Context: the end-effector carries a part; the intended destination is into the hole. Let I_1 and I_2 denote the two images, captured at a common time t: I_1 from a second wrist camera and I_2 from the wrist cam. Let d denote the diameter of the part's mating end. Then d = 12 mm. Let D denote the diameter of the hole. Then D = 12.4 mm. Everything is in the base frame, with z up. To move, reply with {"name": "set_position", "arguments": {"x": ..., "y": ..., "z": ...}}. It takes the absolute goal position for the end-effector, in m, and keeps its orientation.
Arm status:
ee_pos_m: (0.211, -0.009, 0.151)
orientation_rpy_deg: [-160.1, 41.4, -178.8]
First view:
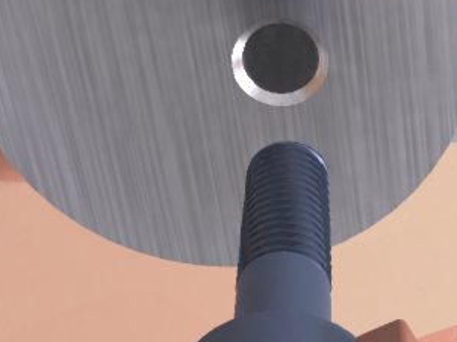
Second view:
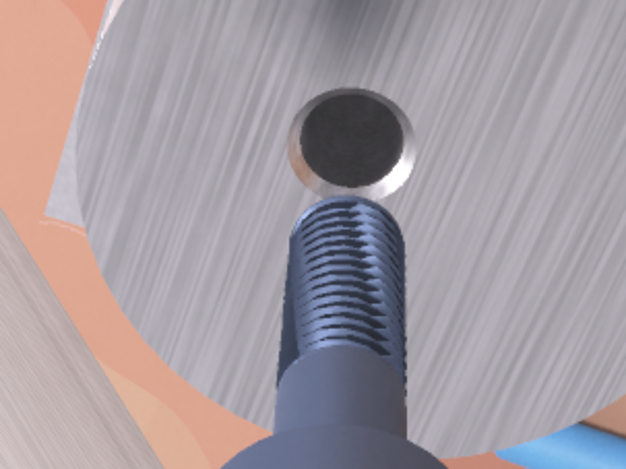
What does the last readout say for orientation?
[-160.1, 41.4, -178.8]
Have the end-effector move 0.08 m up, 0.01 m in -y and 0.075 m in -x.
{"name": "set_position", "arguments": {"x": 0.136, "y": -0.019, "z": 0.231}}
